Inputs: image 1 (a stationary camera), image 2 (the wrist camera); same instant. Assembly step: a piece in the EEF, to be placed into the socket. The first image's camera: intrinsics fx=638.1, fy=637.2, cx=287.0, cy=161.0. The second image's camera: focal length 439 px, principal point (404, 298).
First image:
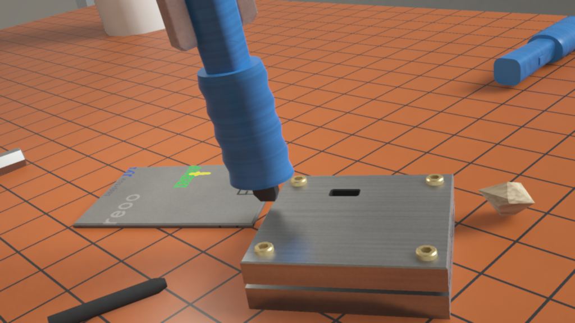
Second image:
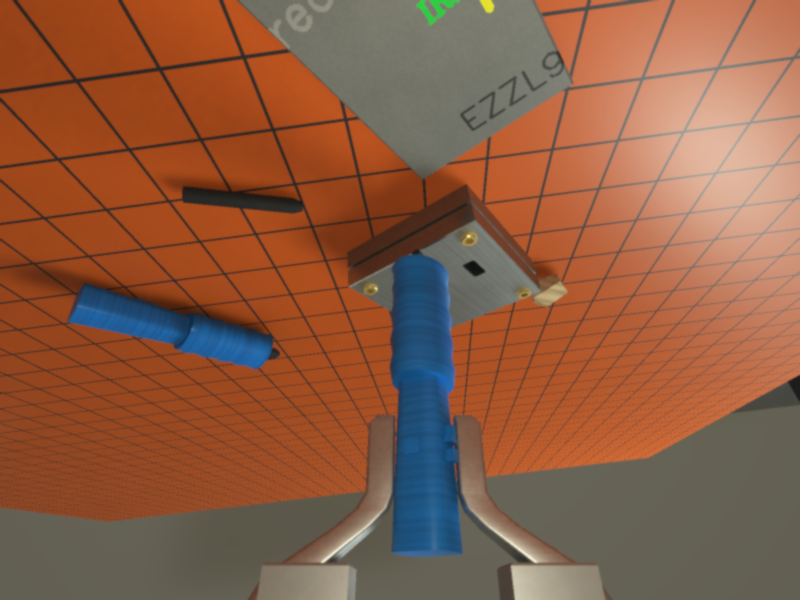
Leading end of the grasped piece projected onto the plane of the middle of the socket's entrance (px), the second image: (419, 249)
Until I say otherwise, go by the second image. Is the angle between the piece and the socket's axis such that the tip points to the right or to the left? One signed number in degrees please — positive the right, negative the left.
4.9
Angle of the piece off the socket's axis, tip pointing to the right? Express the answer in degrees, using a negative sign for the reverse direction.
4.9
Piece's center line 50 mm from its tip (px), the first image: (223, 50)
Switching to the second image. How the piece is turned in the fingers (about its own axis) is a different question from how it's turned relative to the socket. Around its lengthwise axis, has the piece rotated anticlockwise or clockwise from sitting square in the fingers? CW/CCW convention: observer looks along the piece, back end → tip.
Anticlockwise
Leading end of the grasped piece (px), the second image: (419, 254)
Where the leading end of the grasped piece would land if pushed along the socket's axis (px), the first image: (269, 205)
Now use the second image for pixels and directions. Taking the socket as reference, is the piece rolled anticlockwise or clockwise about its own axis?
Clockwise
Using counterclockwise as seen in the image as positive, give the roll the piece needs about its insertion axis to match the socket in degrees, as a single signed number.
8.0
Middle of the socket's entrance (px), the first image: (344, 192)
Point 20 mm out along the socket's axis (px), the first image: (337, 134)
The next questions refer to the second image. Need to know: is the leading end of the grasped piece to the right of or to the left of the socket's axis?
Left
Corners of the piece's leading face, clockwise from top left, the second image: (413, 250), (418, 248), (425, 257), (420, 259)
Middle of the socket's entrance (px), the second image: (474, 268)
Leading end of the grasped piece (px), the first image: (268, 199)
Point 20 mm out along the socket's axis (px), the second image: (485, 317)
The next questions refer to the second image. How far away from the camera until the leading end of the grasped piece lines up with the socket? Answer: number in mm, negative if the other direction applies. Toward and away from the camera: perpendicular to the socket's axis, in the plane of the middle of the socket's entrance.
17.0
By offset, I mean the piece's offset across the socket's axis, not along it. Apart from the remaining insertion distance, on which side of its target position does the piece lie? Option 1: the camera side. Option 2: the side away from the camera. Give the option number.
1
